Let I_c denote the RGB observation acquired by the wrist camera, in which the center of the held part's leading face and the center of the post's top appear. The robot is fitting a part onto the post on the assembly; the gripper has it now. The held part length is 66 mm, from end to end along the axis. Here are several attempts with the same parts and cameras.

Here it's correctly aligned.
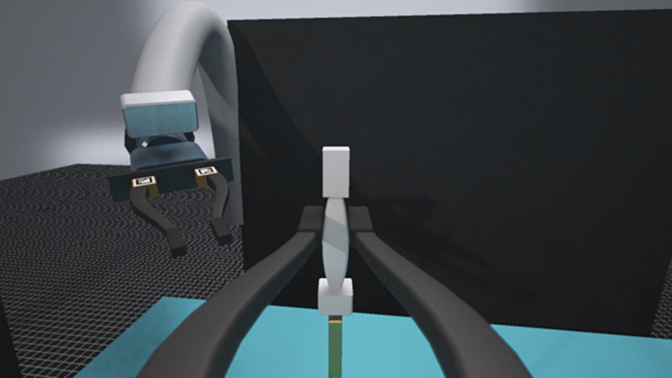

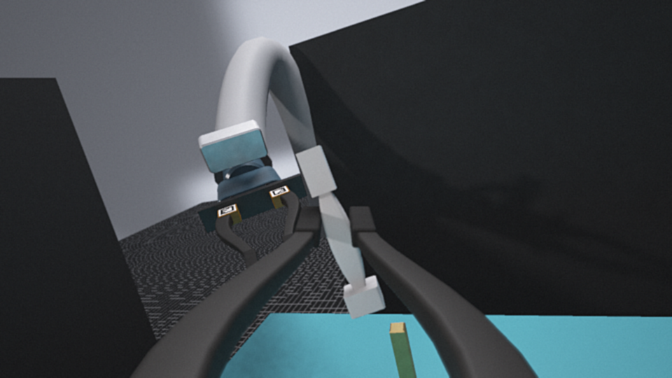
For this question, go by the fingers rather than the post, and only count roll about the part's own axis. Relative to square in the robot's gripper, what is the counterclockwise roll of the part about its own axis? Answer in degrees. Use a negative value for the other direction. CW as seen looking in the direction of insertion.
-3
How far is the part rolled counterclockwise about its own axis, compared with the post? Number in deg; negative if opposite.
13
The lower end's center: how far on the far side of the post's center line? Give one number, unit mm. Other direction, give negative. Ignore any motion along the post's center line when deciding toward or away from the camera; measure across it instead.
4.2
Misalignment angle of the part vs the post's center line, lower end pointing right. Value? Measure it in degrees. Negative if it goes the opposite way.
8
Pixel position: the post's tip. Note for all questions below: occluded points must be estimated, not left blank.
[397, 326]

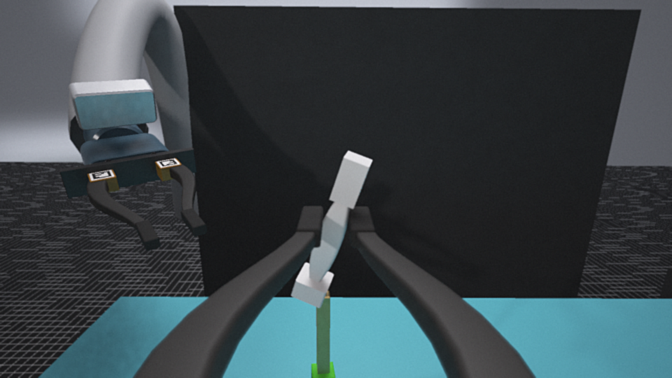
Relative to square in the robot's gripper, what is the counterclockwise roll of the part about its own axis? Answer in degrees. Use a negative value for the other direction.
-14
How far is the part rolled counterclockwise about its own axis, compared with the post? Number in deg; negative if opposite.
-20
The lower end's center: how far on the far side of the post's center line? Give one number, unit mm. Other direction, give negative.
-3.5
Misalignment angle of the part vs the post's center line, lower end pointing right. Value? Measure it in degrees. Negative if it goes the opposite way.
-16
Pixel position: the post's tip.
[323, 293]
